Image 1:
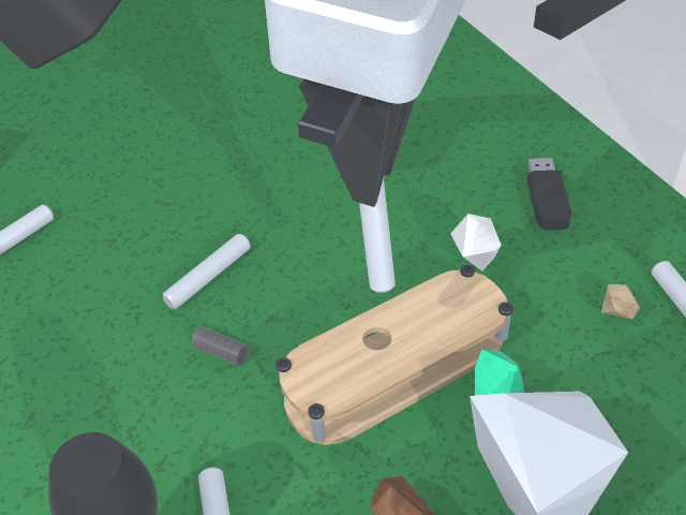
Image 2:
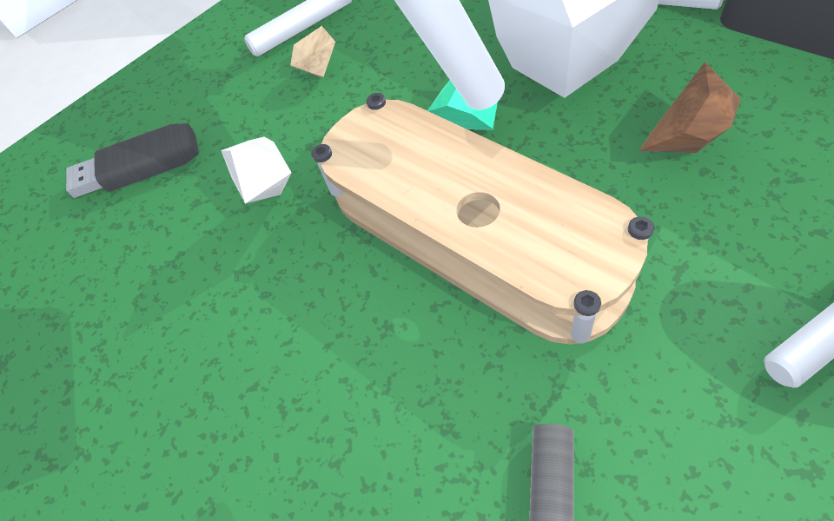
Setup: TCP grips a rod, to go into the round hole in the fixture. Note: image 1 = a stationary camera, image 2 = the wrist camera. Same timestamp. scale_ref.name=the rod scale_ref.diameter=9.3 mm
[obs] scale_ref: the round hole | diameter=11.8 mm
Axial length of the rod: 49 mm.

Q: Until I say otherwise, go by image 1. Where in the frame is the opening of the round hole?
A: (377, 338)
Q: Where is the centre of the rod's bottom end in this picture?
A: (382, 287)
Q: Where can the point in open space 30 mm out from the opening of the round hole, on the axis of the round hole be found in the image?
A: (375, 288)
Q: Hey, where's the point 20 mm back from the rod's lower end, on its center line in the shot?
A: (376, 238)
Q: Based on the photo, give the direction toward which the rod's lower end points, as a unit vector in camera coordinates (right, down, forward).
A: [0.12, 0.90, 0.43]
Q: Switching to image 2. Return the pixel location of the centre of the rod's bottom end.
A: (486, 93)
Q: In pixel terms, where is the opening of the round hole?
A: (478, 209)
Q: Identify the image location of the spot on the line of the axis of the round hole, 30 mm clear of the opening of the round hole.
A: (469, 130)
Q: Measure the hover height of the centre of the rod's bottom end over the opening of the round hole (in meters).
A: 0.0365 m
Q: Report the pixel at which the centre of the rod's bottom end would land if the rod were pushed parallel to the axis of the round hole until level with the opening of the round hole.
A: (492, 195)
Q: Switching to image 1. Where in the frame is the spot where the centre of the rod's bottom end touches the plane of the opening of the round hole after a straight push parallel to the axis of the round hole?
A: (383, 349)
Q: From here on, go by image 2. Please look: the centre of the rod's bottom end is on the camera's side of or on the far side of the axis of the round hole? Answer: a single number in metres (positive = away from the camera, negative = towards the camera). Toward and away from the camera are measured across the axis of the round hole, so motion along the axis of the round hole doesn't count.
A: 0.0041
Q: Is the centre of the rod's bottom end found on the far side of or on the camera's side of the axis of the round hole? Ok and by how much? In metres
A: Far side, 0.0041 m
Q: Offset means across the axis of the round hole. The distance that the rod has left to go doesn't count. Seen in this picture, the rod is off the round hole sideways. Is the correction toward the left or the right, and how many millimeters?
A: Toward the left, 4.3 mm
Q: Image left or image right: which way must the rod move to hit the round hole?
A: Image left
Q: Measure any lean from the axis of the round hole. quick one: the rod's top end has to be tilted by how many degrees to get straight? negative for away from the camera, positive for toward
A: -12°
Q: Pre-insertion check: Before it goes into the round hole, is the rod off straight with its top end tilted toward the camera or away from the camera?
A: Its top end is tilted 12° toward the camera.
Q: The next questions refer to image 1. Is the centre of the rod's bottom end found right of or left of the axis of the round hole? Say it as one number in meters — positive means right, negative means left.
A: 0.0025
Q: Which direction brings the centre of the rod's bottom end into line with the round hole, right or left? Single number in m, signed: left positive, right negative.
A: 0.0025
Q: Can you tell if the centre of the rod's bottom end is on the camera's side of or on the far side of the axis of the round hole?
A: Camera's side
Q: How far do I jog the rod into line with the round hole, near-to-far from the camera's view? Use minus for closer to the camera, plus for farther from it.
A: +5.4 mm
